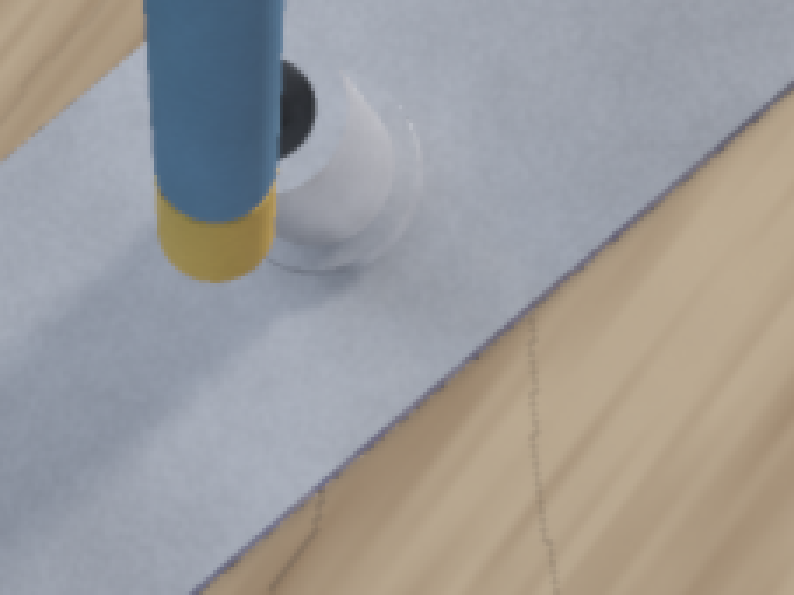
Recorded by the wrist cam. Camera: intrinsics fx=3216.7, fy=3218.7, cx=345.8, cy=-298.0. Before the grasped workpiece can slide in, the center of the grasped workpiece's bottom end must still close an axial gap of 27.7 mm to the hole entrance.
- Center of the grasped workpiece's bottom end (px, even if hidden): (216, 230)
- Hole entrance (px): (262, 109)
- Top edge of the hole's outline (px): (263, 56)
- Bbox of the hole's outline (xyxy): [209, 56, 316, 163]
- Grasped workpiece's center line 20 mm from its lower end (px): (215, 135)
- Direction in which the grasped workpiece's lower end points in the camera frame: [-0.03, 0.46, 0.89]
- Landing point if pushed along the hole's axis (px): (289, 291)

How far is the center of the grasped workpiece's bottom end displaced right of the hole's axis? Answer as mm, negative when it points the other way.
2

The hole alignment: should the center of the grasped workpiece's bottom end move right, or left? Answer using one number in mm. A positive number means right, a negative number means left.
-2

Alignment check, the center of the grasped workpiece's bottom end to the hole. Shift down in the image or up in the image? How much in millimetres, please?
15 mm up

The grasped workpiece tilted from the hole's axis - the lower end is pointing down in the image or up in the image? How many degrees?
8 degrees down

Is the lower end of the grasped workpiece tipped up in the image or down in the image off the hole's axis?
Down

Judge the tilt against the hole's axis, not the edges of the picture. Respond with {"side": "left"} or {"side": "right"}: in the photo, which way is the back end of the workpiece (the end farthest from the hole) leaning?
{"side": "right"}

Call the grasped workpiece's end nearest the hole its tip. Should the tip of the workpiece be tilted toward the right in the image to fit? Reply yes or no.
yes
